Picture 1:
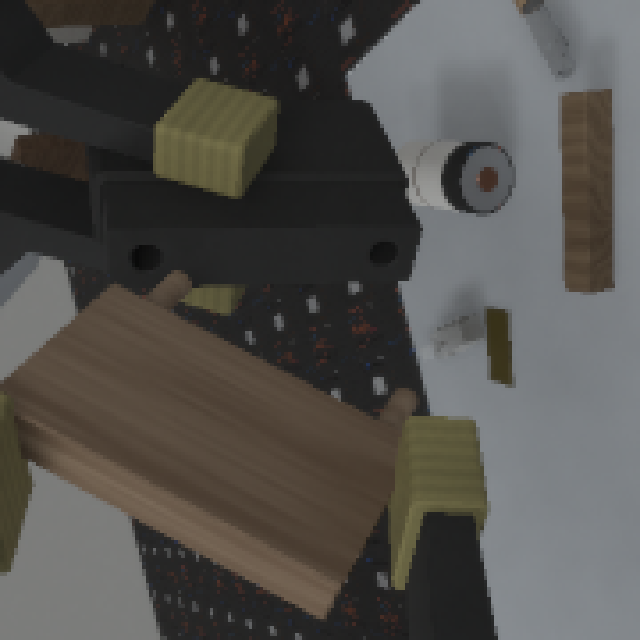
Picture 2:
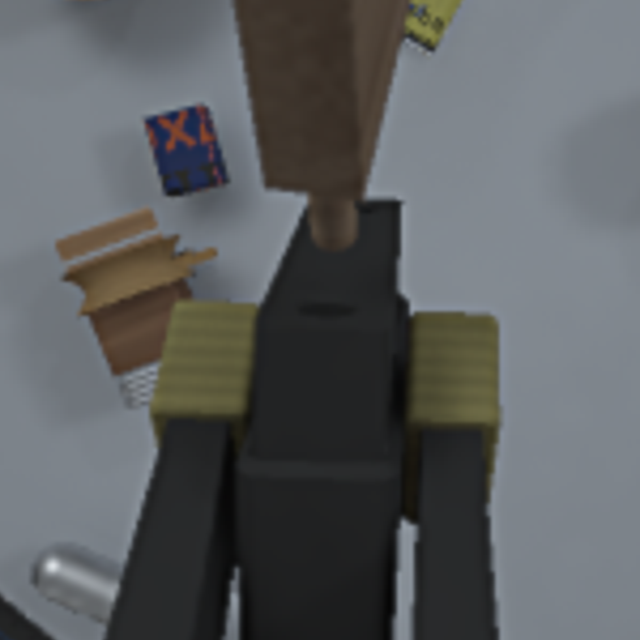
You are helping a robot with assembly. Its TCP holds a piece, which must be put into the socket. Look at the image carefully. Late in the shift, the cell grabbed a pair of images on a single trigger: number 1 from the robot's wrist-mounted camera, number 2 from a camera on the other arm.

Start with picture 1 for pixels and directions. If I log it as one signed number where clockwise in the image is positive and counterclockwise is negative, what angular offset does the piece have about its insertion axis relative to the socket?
7.4°
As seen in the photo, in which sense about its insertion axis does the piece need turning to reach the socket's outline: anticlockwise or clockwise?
anticlockwise
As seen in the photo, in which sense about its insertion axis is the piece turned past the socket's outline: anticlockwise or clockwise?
clockwise
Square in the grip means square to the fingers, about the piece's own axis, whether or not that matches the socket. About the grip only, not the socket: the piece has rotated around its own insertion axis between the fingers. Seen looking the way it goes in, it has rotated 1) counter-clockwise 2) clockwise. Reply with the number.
2
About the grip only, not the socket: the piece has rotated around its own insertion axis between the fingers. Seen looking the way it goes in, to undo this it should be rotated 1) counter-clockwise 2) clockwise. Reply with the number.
1
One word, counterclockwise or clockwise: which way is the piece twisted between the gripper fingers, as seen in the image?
clockwise
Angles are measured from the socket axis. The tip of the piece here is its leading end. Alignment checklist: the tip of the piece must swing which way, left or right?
left
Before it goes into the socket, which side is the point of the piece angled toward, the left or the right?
It's angled toward the right.
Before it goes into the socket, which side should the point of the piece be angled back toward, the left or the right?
It should be angled back toward the left.
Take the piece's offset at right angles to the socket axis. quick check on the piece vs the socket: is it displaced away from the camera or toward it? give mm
away from the camera, 3 mm
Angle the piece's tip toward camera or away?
toward
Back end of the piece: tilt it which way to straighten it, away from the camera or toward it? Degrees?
Away from the camera, 15.3°
